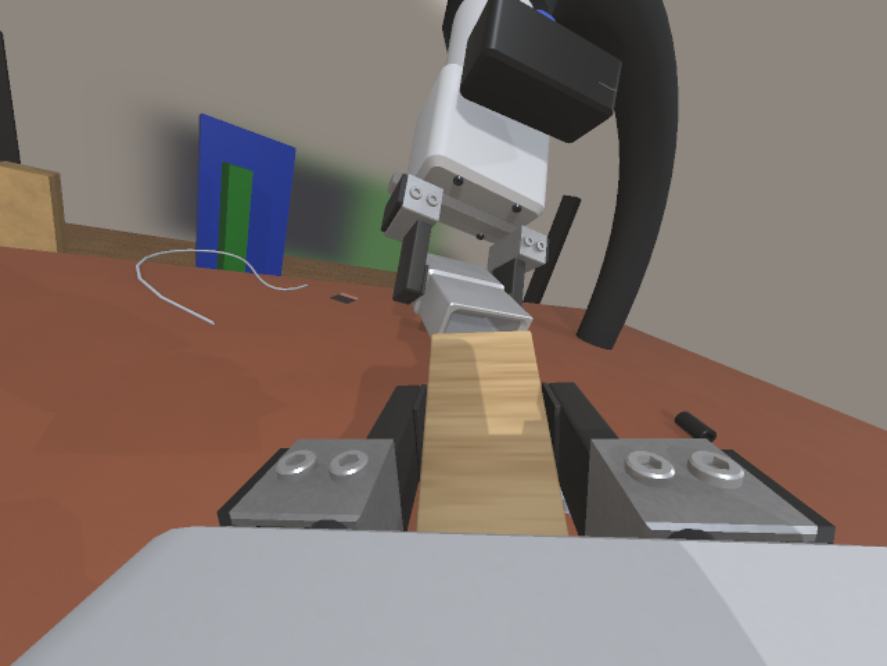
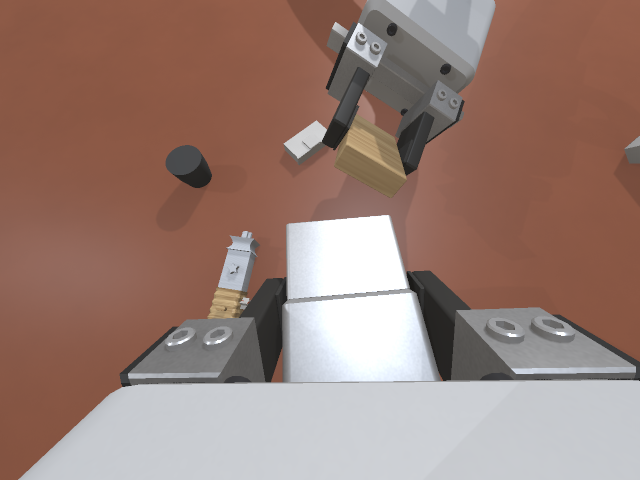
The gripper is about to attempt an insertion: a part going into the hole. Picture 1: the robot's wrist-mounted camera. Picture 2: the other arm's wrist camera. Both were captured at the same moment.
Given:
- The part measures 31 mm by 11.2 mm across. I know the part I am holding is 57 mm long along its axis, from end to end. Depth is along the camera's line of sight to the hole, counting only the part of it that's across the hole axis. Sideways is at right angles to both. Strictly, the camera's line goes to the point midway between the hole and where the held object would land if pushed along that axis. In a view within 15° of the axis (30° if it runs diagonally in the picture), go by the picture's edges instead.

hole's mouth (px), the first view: (485, 332)
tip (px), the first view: (480, 342)
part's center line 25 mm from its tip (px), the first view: (484, 414)
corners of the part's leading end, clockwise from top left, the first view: (431, 333), (531, 329), (527, 351), (435, 354)
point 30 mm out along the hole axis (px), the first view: (520, 379)
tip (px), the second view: (370, 173)
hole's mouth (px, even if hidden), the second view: (337, 232)
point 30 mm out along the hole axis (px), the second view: (330, 178)
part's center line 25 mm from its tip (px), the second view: (369, 152)
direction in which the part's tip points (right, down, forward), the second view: [-0.15, 0.66, -0.74]
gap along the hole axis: 23.1 mm
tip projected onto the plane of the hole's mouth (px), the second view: (381, 217)
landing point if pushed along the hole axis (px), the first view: (457, 308)
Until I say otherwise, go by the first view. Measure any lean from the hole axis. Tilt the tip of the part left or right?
Left
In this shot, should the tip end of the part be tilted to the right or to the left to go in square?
It should be tilted to the left.
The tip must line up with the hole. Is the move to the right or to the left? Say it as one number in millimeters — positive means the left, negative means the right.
-3.7
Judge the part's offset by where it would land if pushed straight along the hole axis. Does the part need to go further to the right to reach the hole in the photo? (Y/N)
Y
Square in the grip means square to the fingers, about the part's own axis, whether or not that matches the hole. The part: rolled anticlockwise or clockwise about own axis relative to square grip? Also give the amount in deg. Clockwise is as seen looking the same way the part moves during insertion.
0 degrees
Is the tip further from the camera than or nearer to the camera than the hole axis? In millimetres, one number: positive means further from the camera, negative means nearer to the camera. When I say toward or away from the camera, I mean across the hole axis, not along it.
-18.5
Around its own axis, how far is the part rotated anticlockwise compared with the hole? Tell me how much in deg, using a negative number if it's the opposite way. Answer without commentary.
28
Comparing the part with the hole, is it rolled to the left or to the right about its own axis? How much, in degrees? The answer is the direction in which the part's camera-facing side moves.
28 degrees left
